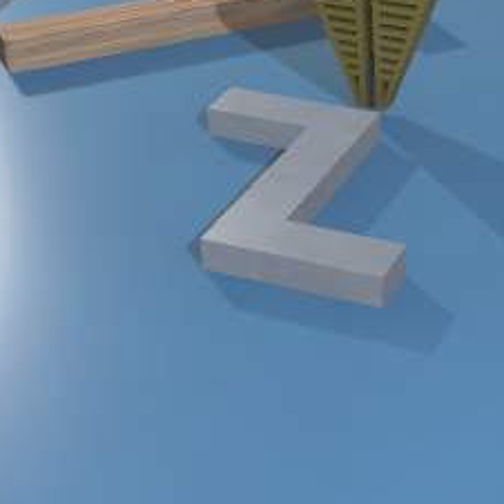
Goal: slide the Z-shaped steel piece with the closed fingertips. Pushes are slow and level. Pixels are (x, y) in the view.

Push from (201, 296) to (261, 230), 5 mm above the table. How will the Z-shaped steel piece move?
It slides along with almost no turn.
